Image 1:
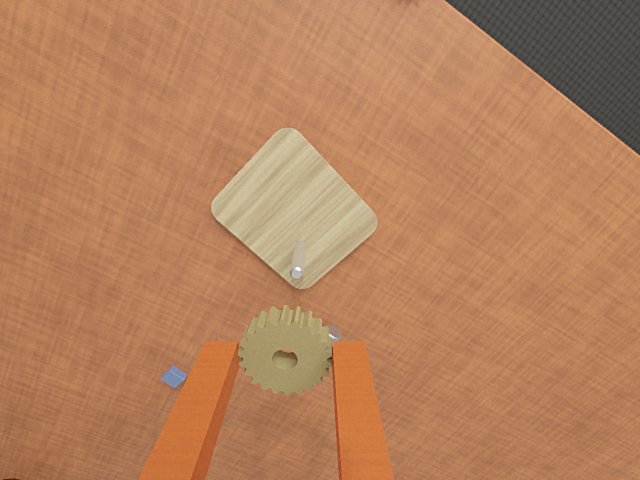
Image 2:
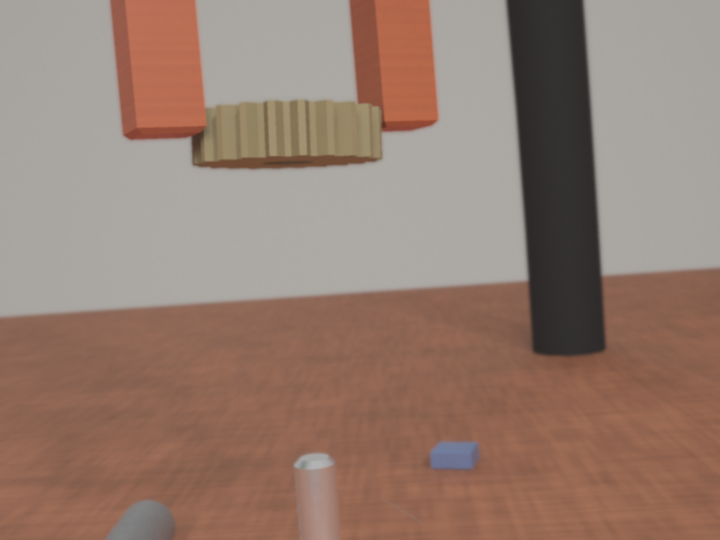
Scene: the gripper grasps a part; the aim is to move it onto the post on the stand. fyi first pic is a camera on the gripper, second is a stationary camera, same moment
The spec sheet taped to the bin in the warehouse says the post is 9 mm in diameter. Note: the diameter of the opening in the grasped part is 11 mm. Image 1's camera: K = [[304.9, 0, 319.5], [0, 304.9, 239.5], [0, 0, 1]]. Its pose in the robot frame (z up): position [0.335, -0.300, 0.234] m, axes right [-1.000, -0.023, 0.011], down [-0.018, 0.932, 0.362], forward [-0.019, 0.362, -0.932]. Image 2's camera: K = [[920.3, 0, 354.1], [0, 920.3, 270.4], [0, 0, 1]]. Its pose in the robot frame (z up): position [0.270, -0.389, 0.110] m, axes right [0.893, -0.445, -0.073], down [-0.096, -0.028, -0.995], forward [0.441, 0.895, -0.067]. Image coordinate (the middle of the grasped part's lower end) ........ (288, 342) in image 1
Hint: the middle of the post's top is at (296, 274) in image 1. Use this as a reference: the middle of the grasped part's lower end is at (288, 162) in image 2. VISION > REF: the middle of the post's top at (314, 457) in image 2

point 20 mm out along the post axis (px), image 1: (294, 290)
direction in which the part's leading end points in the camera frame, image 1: [0.03, -0.36, 0.93]
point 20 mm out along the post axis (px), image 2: (307, 366)
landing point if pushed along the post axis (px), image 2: (310, 455)
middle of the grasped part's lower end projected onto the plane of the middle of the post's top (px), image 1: (296, 276)
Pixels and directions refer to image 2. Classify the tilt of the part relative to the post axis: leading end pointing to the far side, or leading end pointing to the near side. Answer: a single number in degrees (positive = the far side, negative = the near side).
-1
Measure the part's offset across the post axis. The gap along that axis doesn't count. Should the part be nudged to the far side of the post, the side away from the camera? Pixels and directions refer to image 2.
No
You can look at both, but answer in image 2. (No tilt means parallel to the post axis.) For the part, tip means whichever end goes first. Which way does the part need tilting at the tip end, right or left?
Right
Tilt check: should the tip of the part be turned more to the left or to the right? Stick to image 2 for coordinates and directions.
right
